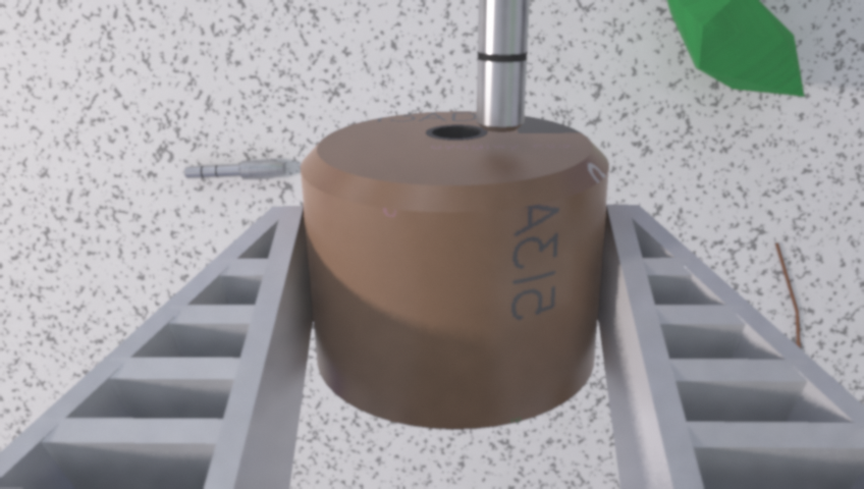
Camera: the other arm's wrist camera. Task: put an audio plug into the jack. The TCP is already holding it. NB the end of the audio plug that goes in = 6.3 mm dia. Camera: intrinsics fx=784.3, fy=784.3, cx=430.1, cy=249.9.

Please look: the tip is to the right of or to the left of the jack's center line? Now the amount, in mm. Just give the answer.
5.9 mm right
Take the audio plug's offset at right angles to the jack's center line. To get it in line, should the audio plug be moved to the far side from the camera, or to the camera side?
To the far side from the camera, 6.5 mm.
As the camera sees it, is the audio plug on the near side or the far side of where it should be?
the near side
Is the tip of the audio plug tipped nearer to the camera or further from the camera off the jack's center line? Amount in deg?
2° nearer
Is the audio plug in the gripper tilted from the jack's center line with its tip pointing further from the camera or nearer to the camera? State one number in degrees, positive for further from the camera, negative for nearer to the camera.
-2
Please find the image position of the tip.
(500, 128)
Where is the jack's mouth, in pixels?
(456, 132)
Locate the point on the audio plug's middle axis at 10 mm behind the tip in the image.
(502, 51)
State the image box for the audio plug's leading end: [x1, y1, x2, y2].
[483, 125, 516, 132]
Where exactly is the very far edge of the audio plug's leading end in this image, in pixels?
(499, 125)
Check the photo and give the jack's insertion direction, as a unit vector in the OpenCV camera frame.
[0.02, 0.92, 0.39]
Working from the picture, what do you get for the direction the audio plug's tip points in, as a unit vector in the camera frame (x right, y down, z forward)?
[0.00, 0.93, 0.36]
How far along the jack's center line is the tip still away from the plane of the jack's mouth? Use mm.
2.2 mm
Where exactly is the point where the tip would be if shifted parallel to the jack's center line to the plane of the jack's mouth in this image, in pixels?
(499, 144)
